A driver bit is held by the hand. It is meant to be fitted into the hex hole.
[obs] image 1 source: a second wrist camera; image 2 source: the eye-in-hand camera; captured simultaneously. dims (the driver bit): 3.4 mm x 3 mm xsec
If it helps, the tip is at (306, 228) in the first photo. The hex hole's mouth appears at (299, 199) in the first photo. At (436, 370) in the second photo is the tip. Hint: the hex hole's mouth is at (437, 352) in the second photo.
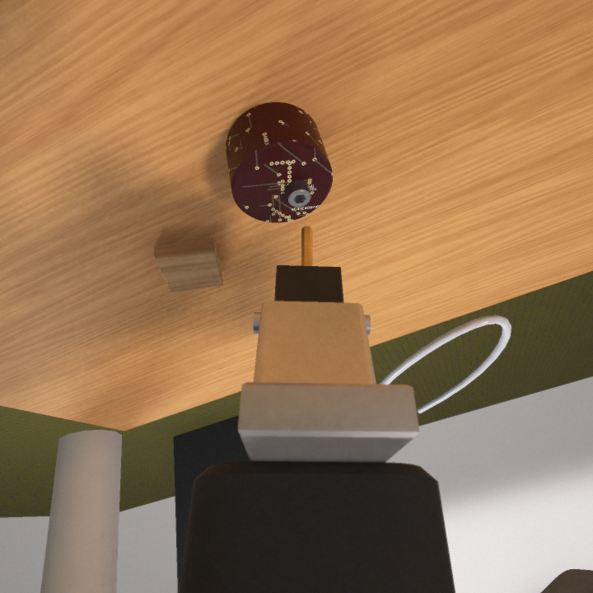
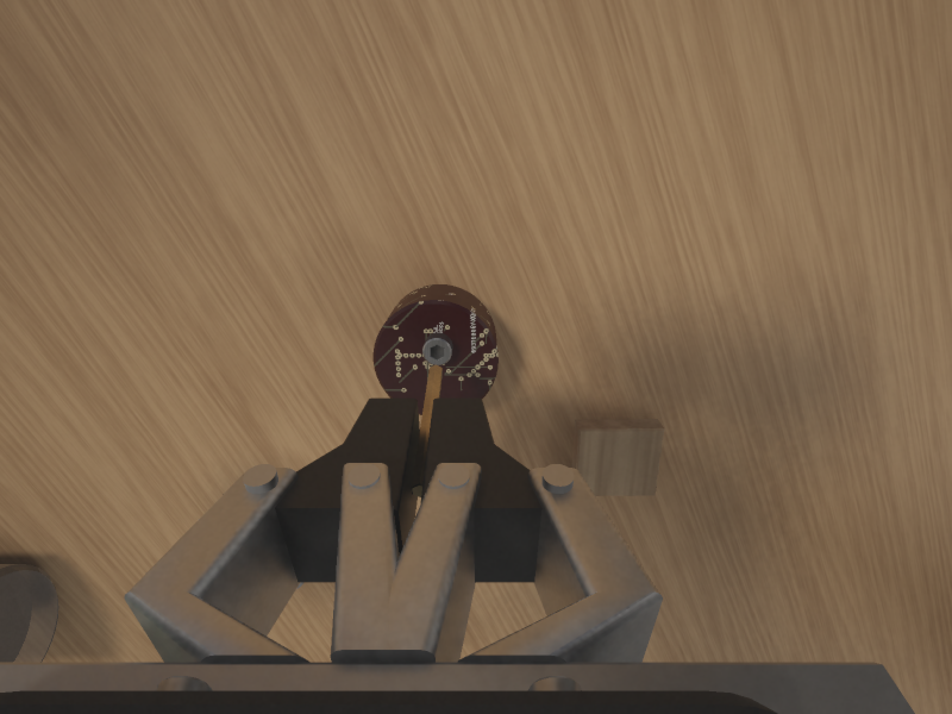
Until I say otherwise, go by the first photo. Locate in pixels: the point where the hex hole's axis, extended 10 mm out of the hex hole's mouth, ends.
(305, 221)
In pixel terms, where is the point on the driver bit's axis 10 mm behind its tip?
(306, 253)
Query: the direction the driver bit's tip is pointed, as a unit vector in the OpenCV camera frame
[0.00, -0.86, 0.52]
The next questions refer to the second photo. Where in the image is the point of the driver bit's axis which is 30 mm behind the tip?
(424, 458)
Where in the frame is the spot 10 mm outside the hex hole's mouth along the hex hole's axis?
(433, 366)
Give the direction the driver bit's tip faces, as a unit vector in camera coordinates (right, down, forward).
[0.00, -0.53, 0.85]
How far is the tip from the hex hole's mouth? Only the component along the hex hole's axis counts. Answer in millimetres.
12 mm
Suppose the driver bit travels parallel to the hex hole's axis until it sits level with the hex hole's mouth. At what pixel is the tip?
(439, 352)
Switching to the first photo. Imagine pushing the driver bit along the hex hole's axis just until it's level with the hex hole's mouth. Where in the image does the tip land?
(299, 201)
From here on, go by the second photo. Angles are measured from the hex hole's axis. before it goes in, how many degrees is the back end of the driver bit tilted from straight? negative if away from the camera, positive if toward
-11°
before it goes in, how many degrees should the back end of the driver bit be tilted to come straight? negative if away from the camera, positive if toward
+11°
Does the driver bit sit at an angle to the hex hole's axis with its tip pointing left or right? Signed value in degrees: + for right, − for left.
-3
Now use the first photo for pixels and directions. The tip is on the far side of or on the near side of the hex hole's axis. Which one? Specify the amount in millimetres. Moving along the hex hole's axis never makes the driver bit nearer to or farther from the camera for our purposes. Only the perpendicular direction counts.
Far side, 1 mm
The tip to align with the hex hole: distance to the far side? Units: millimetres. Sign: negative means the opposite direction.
-1
